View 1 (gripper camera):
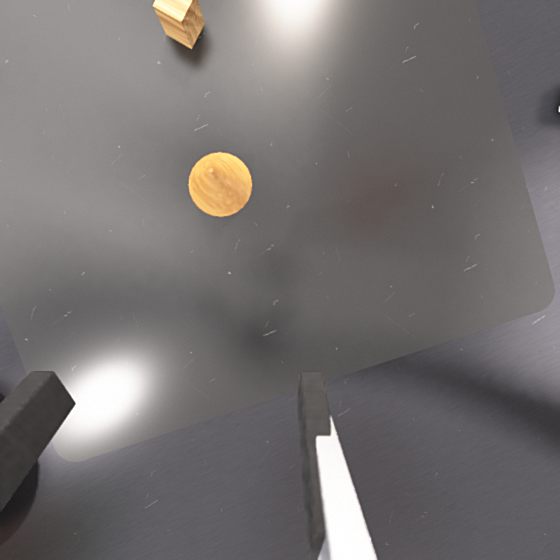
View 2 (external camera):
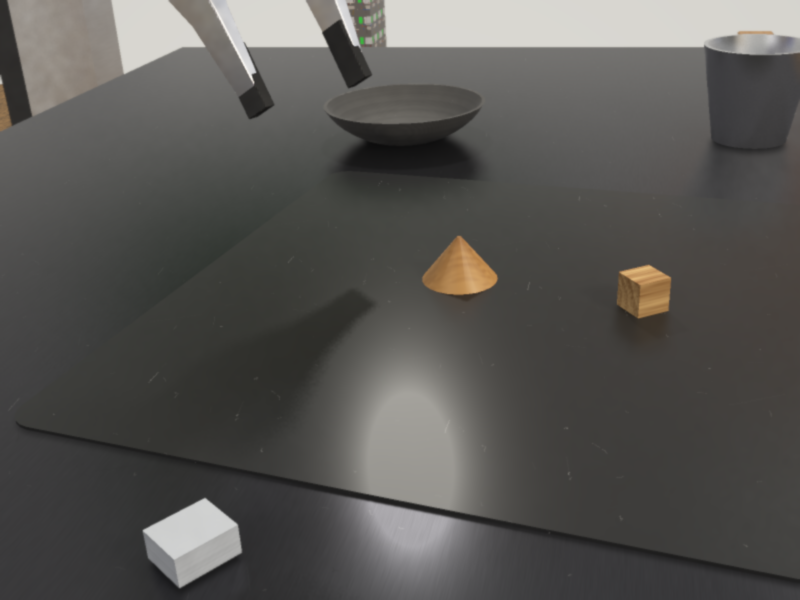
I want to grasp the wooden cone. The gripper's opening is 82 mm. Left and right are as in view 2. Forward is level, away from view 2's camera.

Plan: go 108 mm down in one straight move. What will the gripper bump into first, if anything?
The table
